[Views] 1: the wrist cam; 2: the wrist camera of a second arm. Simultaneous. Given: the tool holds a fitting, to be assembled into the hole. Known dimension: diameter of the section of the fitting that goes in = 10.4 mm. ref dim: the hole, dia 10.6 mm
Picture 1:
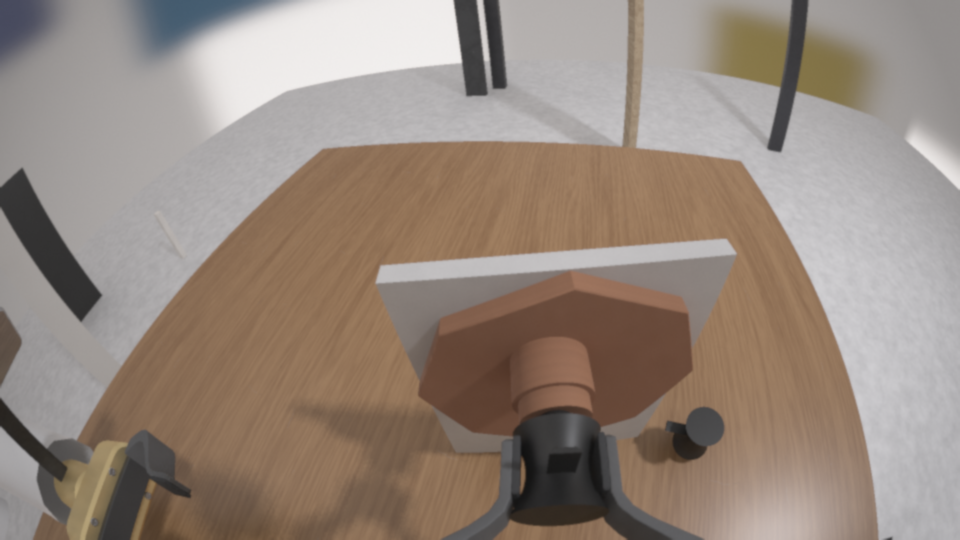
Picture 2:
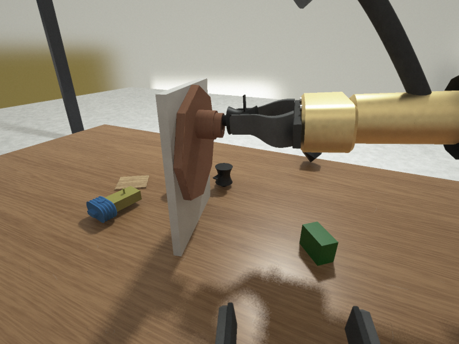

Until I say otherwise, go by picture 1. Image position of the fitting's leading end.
(556, 417)
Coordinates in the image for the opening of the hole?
(556, 421)
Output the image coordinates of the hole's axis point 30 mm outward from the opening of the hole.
(565, 513)
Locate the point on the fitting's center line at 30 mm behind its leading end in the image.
(559, 512)
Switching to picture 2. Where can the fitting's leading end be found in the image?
(223, 120)
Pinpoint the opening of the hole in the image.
(222, 125)
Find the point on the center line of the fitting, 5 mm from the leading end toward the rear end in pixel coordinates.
(228, 120)
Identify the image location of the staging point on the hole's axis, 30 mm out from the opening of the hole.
(254, 127)
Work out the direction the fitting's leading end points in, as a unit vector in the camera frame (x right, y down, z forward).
[-0.97, -0.04, 0.25]
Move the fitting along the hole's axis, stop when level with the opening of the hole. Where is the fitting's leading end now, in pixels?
(222, 120)
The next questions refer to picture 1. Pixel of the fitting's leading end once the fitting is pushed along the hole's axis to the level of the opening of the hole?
(555, 415)
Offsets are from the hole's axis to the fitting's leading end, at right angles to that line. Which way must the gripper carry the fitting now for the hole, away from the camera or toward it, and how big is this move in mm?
Away from the camera, 4.9 mm.
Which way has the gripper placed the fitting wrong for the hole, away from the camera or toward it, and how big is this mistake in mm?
Toward the camera, 4.9 mm.
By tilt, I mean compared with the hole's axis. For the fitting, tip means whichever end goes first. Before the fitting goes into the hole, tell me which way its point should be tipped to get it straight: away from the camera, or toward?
Toward
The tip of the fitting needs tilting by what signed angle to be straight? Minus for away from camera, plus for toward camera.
+5°
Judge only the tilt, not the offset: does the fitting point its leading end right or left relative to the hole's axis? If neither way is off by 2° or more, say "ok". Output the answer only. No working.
Right
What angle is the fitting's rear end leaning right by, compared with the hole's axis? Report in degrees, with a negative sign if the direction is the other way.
-3
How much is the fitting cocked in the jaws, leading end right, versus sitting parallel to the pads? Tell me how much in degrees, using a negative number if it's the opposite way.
0
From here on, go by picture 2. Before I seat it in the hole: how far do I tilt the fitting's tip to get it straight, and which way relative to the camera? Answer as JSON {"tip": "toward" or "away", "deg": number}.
{"tip": "toward", "deg": 5}
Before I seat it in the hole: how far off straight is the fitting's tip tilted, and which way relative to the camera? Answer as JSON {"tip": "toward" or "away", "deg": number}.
{"tip": "away", "deg": 5}
